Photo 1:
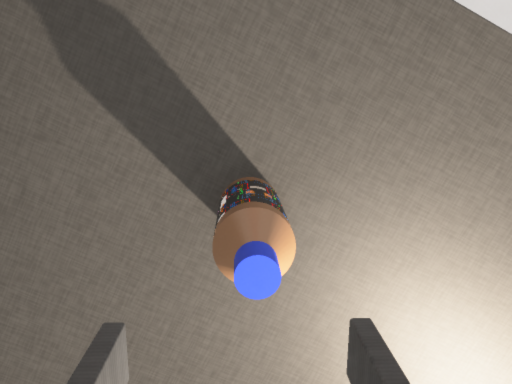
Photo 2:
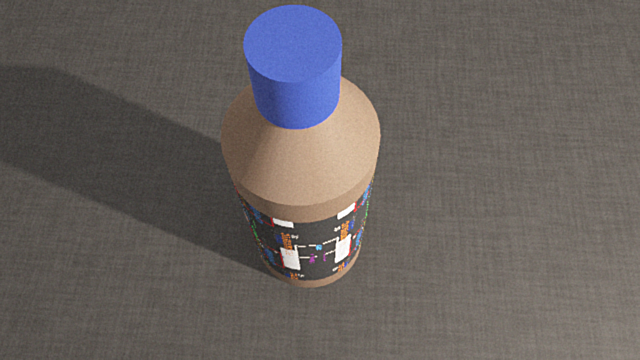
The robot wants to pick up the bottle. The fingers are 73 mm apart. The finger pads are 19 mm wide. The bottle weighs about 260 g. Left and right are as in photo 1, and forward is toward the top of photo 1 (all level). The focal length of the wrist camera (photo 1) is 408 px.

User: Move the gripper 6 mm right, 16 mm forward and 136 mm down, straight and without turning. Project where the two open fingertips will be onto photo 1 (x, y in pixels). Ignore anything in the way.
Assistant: (190, 203) and (303, 202)

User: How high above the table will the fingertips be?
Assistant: 131 mm

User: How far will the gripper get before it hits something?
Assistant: All the way
